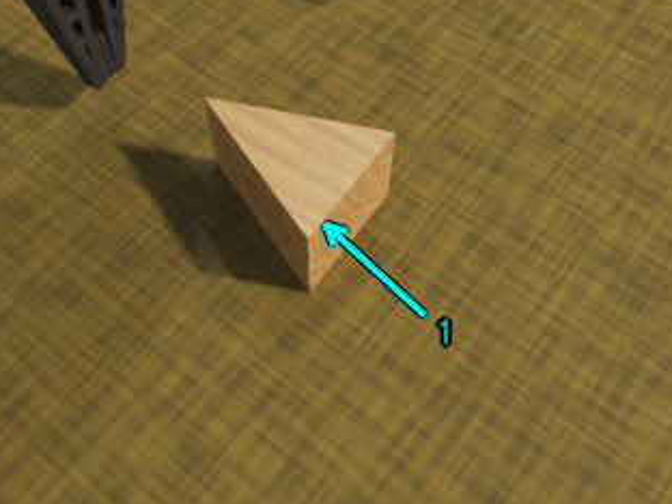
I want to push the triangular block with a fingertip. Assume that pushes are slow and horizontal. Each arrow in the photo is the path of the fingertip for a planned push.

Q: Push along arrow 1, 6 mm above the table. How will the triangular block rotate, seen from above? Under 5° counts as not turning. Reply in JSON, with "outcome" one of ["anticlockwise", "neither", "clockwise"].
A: {"outcome": "neither"}
